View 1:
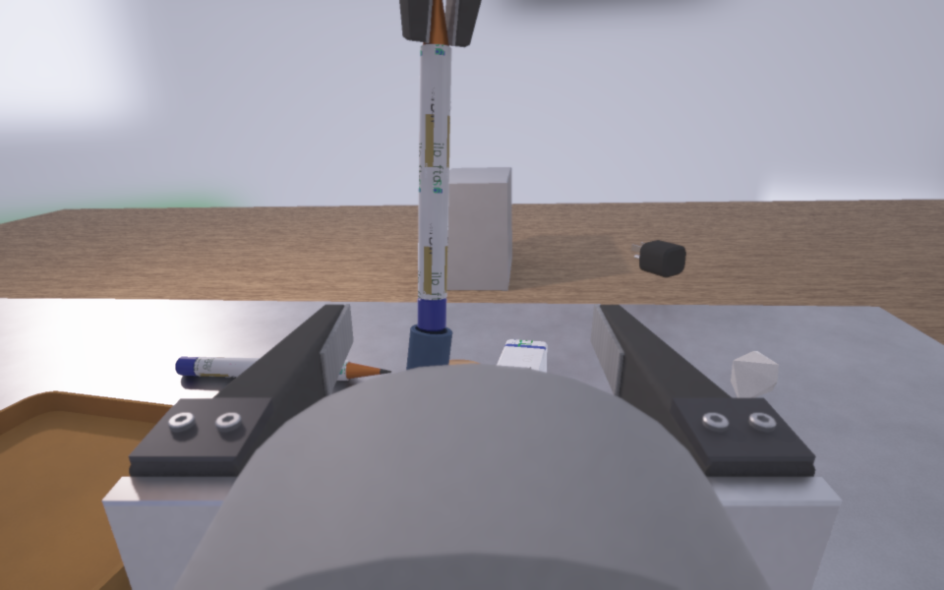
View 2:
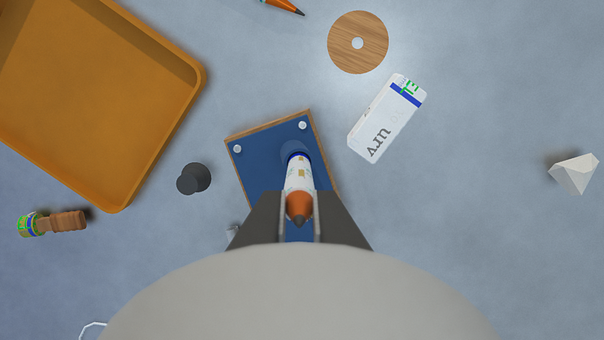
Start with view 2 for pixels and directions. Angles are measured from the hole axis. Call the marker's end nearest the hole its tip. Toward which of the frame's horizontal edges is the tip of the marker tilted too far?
Toward the bottom edge

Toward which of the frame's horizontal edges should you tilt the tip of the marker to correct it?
Toward the top edge

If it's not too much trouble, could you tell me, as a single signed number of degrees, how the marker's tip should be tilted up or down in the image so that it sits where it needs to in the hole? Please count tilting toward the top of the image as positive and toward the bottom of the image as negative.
+1.7°

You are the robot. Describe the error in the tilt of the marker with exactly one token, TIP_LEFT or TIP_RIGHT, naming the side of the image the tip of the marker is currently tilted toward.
TIP_RIGHT

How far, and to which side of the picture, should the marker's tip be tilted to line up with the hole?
4.9° to the left

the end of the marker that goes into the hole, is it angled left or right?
right
